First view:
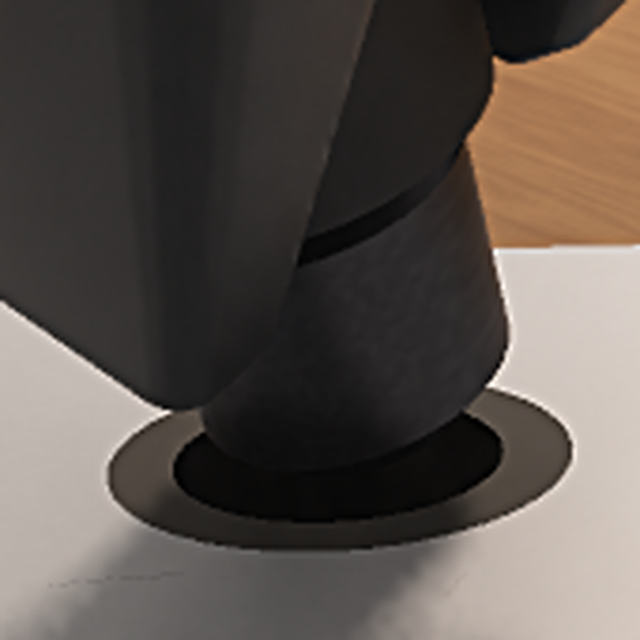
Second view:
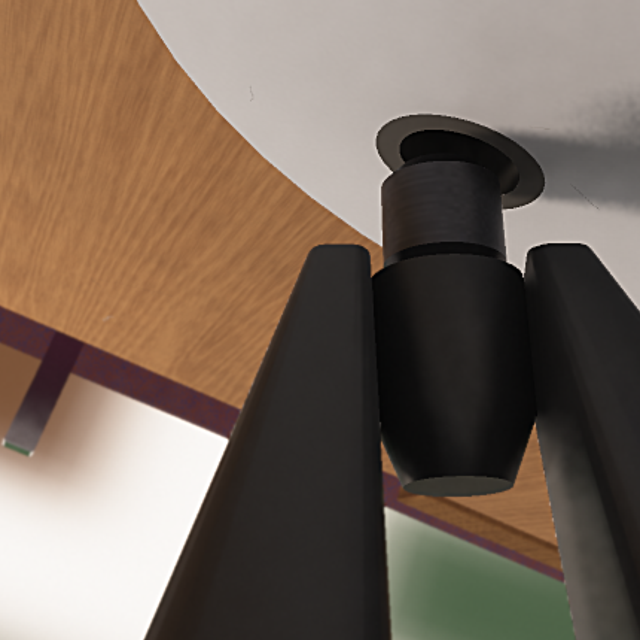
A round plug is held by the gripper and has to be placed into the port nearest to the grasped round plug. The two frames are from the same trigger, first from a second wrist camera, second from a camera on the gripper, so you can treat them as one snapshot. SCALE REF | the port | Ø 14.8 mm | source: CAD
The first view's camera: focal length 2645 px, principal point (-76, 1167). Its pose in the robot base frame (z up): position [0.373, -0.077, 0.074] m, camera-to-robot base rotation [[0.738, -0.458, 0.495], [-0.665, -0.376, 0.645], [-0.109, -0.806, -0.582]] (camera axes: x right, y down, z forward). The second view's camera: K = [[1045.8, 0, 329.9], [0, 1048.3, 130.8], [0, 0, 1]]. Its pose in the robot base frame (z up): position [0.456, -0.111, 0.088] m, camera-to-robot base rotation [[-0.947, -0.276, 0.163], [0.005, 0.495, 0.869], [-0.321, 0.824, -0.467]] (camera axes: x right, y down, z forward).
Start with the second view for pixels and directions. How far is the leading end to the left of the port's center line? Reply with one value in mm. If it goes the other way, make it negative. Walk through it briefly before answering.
Leading end at (439, 172), port at (458, 164)
Gap along the axis ≈ 1.7 mm
Pushed straight in, it lands at (443, 160)
Its miss has a component of 16.2 px to the left
Scale that way ≈ 8.41 px/mm
Offset = 16.2 / 8.41 = 1.9 mm
Answer: 1.9

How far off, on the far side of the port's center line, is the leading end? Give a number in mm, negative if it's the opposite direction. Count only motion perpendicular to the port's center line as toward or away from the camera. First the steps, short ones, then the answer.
The second view: leading end at (439, 172), port at (458, 164)
The first view: leading end at (363, 407), port at (336, 458)
Let g be the gap along the axis, d the offset away from the second view's camera, and s the offset to the right in the second view
s ≈ -1.9 mm
In the second view it looks 1.6 mm out along the axis: 0.88 g + 0.48 d = 1.6
In the first view it looks 1.3 mm across the axis (right is positive): -0.72 d - 0.7 s = 1.3
Solving: g = 1.8 mm, d = 0.0 mm
Answer: 0.0
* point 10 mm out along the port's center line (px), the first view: (332, 234)
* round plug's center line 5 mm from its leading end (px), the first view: (337, 313)
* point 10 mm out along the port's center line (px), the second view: (435, 237)
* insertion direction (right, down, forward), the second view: [0.32, -0.82, 0.47]
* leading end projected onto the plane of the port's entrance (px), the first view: (364, 444)

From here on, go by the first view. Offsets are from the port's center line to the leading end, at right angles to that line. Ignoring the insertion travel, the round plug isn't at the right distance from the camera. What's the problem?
It's too far from the camera.

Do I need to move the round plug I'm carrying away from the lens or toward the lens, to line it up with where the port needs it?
I need to move it toward the lens.
